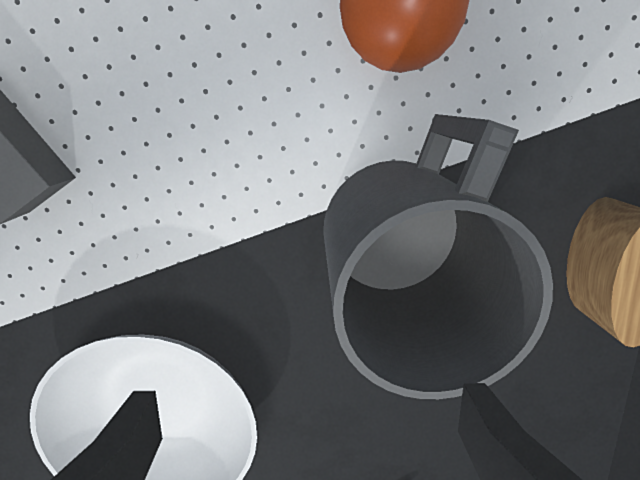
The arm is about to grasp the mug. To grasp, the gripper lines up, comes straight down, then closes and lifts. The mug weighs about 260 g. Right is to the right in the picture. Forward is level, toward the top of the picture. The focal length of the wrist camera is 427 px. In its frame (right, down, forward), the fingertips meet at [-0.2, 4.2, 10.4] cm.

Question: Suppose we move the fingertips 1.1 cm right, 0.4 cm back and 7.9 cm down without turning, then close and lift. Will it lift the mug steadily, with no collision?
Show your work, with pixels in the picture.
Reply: Open fingertips: [249, 290] and [422, 287]
Their height above the table: 8.2 cm
Way in: clear.
The fingers overlap it by 2.1 cm from their tips.
Width at the pads: 0.3 cm
Once gripped, the pads press on it head-on.
Weight: about 260 g
Center of mass: [412, 243], 4.2 cm horizontally from the middle of where it's gripped
The pads can hold that.
Answer: Yes.

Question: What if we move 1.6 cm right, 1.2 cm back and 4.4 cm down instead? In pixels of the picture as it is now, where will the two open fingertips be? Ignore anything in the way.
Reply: [252, 353] and [460, 349]
